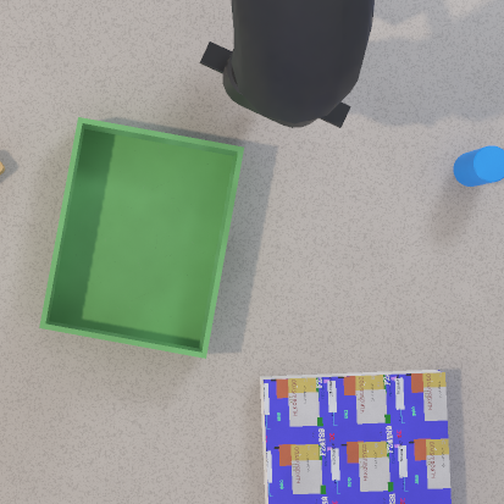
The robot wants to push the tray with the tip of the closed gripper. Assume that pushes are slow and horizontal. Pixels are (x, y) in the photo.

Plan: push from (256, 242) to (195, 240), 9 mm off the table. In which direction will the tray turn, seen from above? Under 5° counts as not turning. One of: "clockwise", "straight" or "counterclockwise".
straight
